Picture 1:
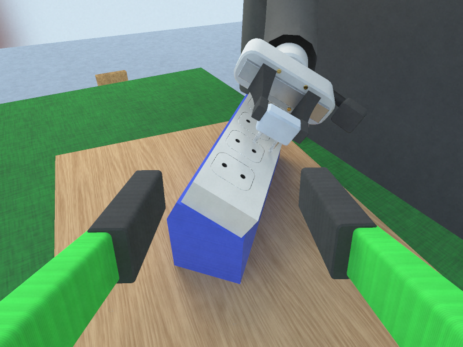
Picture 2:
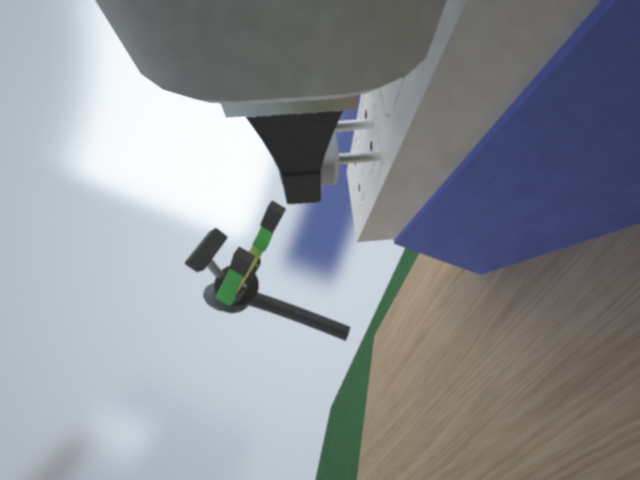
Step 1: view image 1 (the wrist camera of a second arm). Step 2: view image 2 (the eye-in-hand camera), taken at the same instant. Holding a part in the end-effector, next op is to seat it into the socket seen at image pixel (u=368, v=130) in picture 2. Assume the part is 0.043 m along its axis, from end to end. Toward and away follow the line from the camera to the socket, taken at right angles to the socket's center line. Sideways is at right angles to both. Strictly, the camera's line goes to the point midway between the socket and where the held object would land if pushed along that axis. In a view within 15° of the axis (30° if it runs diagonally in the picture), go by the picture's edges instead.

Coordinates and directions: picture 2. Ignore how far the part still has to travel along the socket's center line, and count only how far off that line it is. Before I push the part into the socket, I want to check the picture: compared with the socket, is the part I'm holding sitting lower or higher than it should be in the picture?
lower

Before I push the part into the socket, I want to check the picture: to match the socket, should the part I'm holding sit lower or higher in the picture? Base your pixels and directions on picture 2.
higher

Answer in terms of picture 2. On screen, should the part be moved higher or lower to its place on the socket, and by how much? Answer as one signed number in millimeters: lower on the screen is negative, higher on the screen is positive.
+4.2 mm

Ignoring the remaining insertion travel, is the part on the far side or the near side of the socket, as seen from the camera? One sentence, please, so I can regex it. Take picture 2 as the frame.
It is on the near side.
